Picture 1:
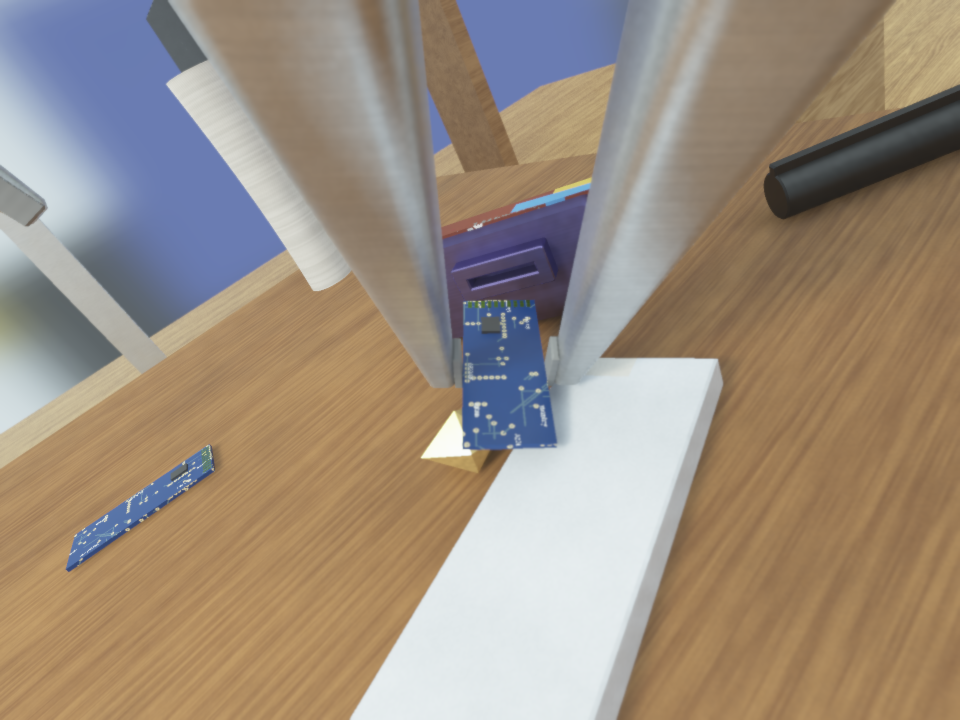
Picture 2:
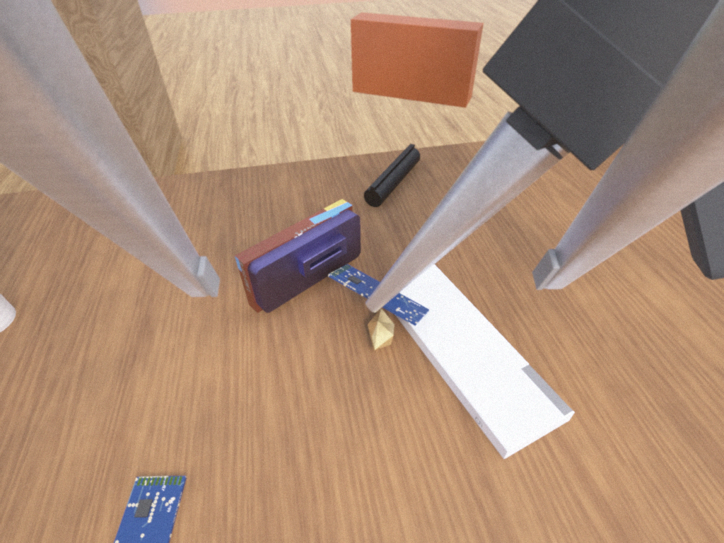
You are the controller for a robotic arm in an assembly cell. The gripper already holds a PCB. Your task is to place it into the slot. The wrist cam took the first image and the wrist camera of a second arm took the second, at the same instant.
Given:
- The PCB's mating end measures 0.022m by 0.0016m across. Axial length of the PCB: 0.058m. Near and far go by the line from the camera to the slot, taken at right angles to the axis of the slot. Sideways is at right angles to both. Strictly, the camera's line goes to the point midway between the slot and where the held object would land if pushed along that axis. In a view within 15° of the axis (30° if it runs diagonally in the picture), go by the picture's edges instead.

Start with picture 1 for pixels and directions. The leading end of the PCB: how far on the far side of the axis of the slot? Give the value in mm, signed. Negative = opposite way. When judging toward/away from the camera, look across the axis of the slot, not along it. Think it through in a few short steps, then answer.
Picture 1: leading end at (498, 302), slot at (501, 276)
Picture 2: leading end at (337, 269), slot at (326, 257)
Let g be the gap along the axis, d the offset away from picture 1's camera, and s the offset to the right in picture 1
s ≈ 2.6 mm
In picture 1 it looks 7.6 mm out along the axis: 0.55 g + 0.84 d - 0.01 s = 7.6
In picture 2 it looks 10.0 mm out along the axis: 0.8 g + 0.14 d + 0.59 s = 10.0
Solving: g = 10.2 mm, d = 2.4 mm
Final answer: 2.4
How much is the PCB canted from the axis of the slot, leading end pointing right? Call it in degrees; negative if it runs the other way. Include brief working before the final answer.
Leading end at (498, 302)
50 mm back along its center line: (507, 421)
If it were straight, that would be at (451, 413)
The difference has a component of 54.7 px right
At about 4.12 px/mm, that's 54.7 / 4.12 = 13.3 mm
Its tail end leans asin(13.3 / 50) = 15° that way, so its leading end points left
Final answer: -15
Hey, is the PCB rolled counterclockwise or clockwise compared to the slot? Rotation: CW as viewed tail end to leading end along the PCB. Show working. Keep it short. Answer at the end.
Across its leading end, its midline runs from (463, 302) to (534, 301)
Matched to the slot, that would run from (467, 314) to (531, 289)
So it's rolled about 24° clockwise
Final answer: Clockwise
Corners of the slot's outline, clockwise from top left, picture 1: (467, 280), (533, 262), (537, 272), (471, 289)
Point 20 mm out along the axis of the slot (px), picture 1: (486, 310)
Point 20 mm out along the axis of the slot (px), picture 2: (348, 273)
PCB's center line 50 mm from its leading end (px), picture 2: (410, 310)
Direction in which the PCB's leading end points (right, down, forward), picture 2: [-0.83, -0.46, 0.31]
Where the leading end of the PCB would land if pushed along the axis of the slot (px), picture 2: (327, 261)
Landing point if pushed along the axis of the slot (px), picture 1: (506, 285)
